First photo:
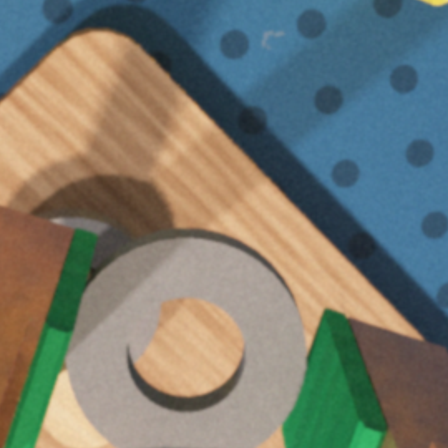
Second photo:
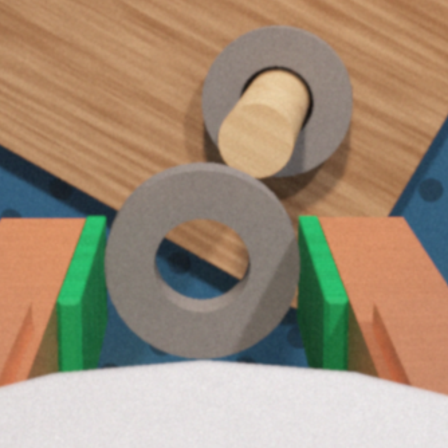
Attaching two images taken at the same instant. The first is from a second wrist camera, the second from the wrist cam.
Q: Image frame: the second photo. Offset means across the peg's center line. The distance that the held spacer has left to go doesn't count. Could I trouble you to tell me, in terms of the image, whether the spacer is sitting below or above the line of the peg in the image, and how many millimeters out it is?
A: Below, 13.0 mm
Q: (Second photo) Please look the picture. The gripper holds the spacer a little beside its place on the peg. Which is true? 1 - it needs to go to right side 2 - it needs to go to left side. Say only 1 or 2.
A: 1
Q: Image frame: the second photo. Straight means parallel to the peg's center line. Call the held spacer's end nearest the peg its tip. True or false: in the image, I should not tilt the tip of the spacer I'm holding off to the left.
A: True
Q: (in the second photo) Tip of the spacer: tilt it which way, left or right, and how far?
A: 8° to the right
